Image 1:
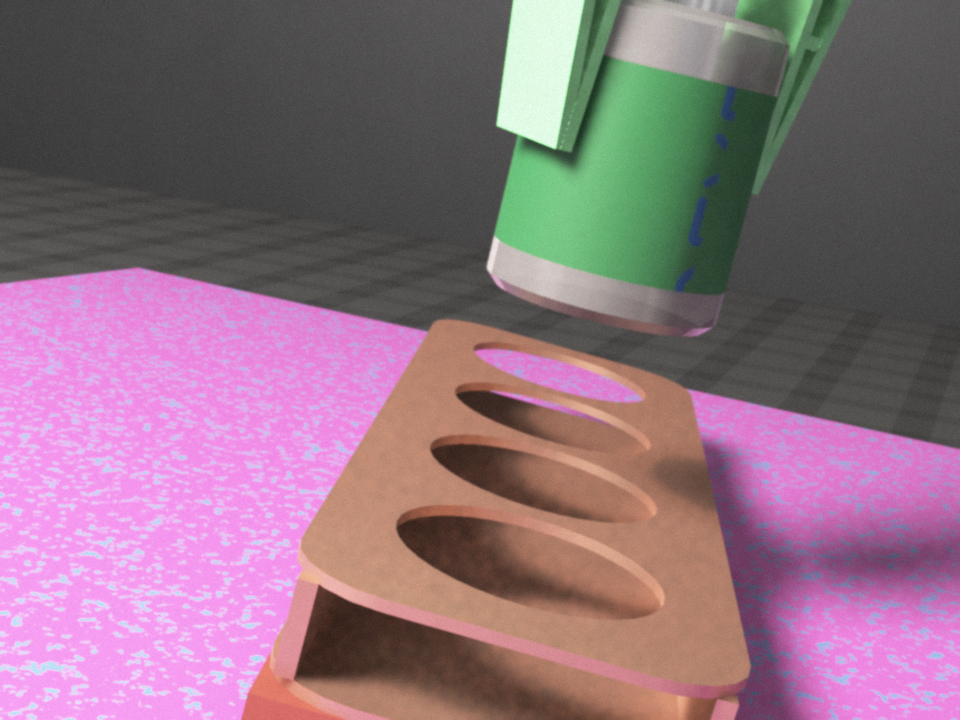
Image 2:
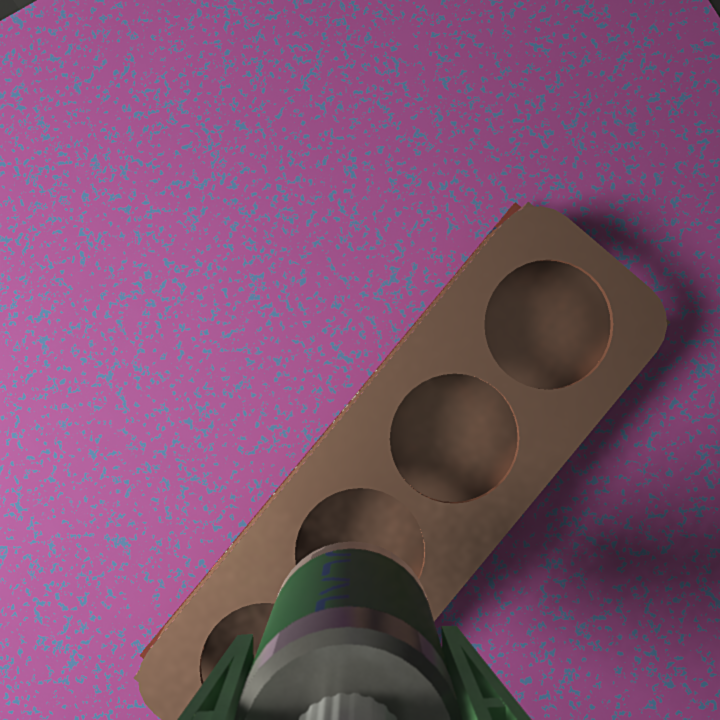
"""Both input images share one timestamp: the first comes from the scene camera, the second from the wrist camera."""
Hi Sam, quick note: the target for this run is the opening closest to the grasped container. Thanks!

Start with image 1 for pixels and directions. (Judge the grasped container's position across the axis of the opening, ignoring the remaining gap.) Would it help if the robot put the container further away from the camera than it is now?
Yes
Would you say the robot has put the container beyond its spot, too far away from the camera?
No
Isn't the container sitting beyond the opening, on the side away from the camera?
No
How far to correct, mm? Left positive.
1.0 mm
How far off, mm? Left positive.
-1.0 mm
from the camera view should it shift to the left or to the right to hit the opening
to the left
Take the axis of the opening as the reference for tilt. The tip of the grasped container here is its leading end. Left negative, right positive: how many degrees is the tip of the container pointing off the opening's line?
2.0°
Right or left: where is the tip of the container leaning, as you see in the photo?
right
